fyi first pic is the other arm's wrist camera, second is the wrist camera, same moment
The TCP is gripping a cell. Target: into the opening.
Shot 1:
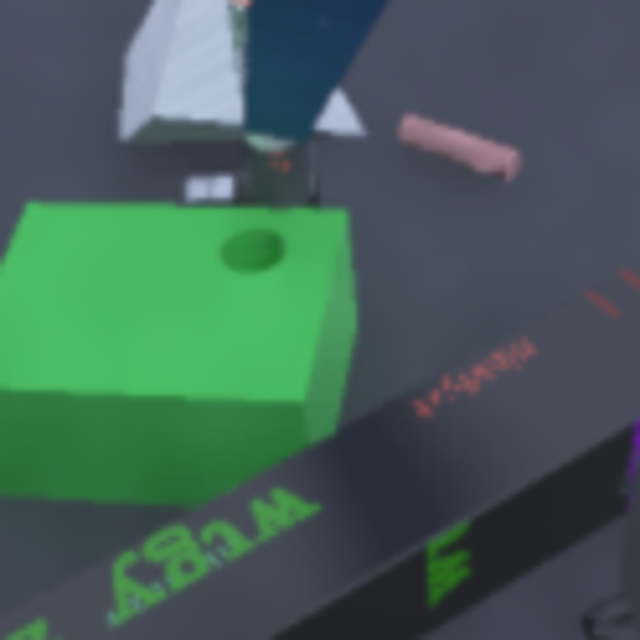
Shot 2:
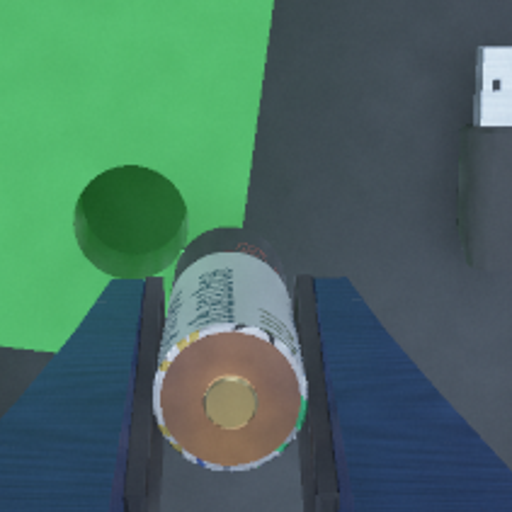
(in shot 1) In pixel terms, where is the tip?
x=282, y=190
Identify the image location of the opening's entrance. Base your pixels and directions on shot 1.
x=253, y=250
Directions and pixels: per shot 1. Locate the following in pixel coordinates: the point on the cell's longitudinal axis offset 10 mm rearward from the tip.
x=278, y=154
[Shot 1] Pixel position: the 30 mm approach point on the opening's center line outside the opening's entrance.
x=236, y=133
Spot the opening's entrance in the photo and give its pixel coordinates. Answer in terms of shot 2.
x=131, y=223
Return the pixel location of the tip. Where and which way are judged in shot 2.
x=229, y=280
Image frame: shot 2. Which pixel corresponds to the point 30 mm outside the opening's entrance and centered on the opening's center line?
x=124, y=264
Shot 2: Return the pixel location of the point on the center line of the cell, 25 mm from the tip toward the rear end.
x=229, y=329
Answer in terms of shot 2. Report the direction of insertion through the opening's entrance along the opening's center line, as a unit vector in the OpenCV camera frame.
[-0.07, -0.26, 0.96]
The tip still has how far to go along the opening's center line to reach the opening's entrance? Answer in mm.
6 mm
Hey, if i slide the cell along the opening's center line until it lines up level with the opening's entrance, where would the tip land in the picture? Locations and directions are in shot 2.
x=227, y=271
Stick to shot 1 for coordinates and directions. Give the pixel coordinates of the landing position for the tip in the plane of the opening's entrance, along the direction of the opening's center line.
x=285, y=212
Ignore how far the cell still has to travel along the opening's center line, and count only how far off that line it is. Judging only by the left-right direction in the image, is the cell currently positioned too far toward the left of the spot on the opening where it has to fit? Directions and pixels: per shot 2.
No
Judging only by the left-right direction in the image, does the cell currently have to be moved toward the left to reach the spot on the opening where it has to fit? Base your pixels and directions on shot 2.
Yes
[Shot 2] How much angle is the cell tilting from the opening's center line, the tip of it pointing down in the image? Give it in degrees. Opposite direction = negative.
-1
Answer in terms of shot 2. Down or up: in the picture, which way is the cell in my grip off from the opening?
down
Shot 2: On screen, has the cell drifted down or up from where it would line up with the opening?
Down
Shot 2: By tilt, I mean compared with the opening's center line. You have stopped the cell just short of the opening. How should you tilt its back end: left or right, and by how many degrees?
Right, 3°
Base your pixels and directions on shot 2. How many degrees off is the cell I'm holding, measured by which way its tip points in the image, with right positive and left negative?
3°
